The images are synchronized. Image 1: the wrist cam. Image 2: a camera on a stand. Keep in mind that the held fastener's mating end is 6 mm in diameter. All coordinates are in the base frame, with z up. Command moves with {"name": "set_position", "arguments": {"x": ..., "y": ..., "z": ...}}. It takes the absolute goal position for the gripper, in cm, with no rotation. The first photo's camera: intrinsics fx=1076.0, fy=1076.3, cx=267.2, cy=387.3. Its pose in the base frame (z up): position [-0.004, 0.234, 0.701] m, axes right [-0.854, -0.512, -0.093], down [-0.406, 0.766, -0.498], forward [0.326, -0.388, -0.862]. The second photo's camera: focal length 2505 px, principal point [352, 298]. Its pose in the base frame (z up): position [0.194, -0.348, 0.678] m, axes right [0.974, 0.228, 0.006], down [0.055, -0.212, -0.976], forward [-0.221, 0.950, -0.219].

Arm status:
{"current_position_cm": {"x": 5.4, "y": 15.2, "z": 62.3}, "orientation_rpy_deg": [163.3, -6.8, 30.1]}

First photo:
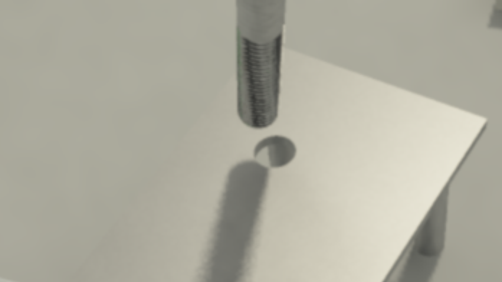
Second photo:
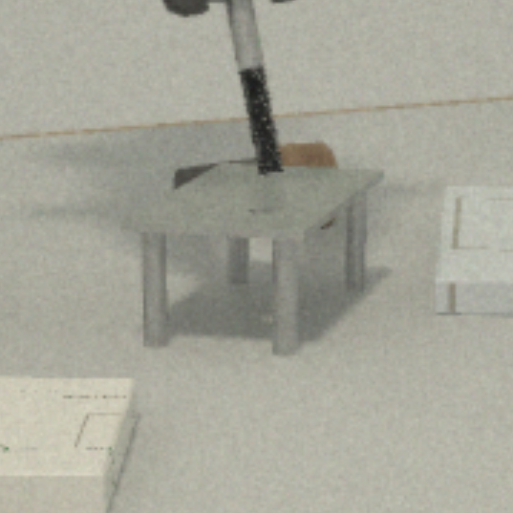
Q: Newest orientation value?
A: [163.3, -6.8, 30.1]
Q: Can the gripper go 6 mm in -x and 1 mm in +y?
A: {"name": "set_position", "arguments": {"x": 4.8, "y": 15.3, "z": 62.3}}
